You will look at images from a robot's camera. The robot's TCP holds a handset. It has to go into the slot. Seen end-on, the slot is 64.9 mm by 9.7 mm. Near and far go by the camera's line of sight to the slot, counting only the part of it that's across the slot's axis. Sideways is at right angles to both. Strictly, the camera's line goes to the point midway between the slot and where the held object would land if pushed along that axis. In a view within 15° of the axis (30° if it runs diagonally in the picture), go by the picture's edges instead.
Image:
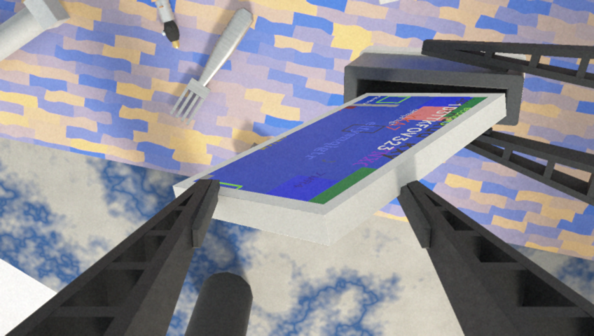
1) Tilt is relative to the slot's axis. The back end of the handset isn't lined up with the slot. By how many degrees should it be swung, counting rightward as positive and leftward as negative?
+17°
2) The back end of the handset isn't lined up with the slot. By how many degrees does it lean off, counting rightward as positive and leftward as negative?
-17°
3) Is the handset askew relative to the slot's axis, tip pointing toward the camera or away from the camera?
Toward
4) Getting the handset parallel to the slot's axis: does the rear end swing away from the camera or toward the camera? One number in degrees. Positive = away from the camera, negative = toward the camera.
-13
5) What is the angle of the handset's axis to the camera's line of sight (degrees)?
33°
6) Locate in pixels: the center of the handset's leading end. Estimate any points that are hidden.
(430, 103)
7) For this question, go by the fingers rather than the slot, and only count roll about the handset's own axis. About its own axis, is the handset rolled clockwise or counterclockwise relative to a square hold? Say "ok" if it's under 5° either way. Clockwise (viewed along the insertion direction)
Counterclockwise
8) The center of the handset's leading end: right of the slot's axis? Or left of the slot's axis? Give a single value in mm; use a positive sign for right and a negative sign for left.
3
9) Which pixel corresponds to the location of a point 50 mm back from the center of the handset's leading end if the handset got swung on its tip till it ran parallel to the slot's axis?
(412, 139)
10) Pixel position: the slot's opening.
(428, 94)
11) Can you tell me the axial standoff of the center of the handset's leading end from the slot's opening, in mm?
12 mm
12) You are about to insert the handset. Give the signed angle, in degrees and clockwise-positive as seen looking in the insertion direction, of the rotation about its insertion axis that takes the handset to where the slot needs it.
+10°
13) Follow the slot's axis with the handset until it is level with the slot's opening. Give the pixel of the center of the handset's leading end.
(434, 96)
